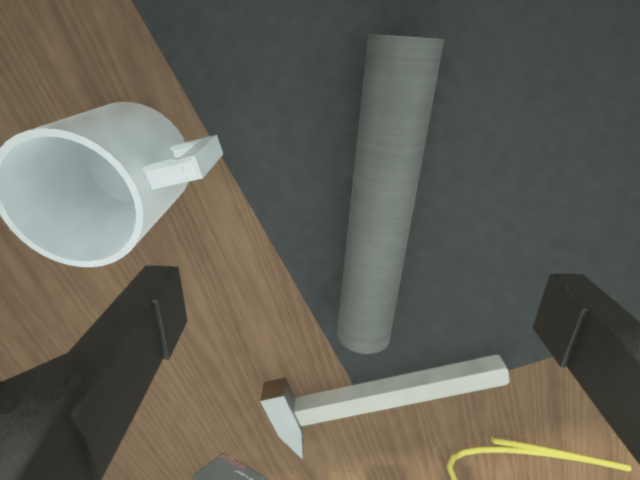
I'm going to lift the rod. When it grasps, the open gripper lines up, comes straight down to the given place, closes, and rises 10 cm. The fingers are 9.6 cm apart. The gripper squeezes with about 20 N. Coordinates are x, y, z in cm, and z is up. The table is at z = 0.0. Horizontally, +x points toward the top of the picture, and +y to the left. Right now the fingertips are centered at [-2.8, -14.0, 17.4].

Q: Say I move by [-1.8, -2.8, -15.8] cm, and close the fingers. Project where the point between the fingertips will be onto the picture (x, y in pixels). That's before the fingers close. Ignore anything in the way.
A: [384, 177]

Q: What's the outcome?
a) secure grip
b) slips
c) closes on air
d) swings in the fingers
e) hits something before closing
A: a

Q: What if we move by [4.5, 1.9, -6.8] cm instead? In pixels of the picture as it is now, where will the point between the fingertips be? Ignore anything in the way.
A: [301, 89]

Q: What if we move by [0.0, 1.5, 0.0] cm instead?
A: [305, 297]

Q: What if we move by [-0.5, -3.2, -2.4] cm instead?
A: [451, 267]
